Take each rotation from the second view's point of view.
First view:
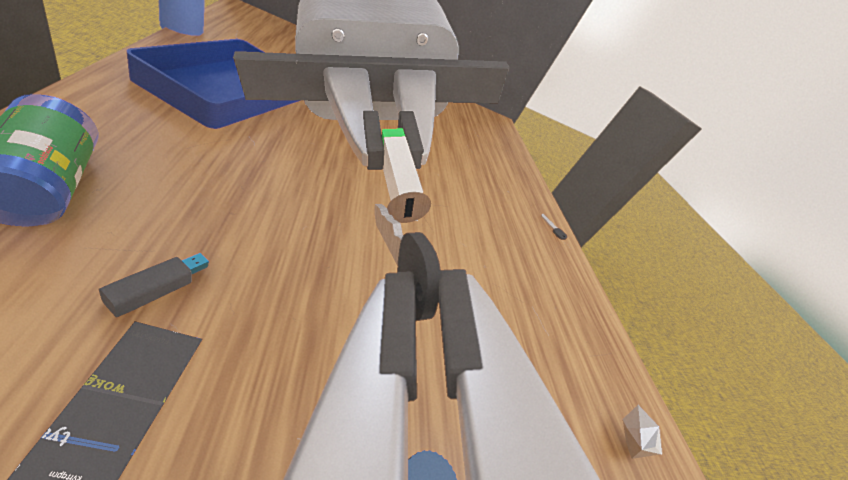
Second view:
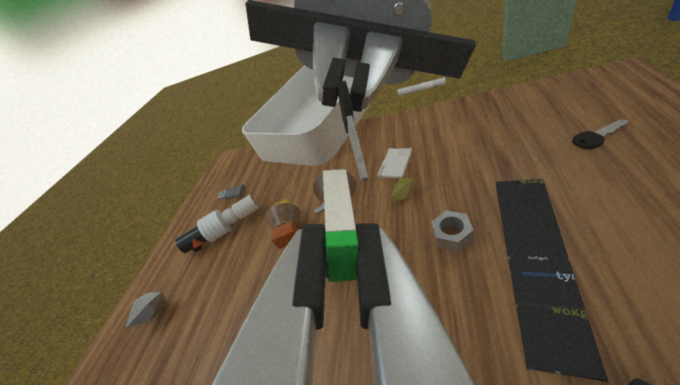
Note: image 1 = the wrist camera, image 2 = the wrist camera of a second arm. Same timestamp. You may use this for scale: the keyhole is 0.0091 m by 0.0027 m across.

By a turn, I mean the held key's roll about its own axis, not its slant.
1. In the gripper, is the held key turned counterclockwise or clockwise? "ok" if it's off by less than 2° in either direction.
Counterclockwise

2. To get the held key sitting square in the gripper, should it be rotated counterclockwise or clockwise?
Clockwise
